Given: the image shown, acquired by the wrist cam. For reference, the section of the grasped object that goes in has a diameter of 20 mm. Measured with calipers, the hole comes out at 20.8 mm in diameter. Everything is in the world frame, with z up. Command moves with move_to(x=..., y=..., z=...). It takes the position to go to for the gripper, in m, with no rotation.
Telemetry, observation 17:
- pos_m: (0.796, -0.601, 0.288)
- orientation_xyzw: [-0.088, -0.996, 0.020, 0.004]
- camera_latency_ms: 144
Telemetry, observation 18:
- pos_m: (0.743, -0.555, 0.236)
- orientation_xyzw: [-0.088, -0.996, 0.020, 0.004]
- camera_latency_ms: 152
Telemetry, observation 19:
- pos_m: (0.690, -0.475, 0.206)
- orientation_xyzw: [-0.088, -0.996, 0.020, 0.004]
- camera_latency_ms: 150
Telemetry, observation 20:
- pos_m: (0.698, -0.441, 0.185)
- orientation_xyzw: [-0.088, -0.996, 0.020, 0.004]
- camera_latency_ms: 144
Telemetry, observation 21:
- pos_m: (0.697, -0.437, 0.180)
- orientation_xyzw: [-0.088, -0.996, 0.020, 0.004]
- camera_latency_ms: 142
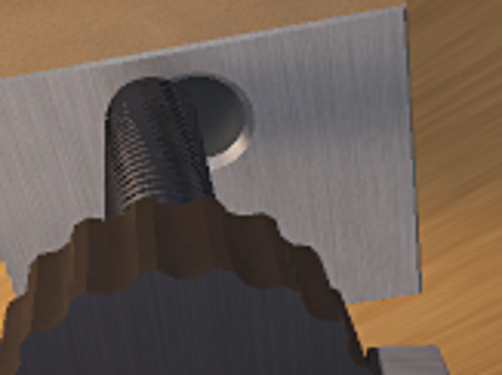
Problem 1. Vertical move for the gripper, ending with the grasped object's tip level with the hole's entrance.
move_to(x=0.697, y=-0.437, z=0.176)

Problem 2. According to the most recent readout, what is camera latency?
142 ms
